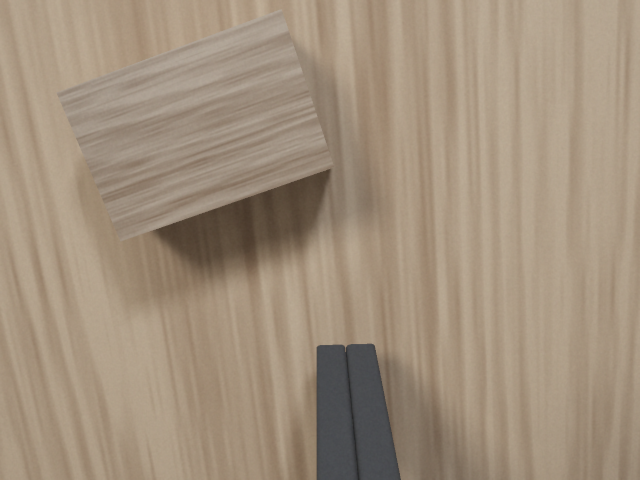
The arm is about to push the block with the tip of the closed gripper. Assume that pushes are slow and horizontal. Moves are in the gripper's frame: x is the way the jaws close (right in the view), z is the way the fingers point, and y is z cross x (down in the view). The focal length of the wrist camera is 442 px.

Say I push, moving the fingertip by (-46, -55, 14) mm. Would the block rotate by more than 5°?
Yes.

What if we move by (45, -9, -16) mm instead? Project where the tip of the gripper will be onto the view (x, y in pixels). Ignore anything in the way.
(544, 385)
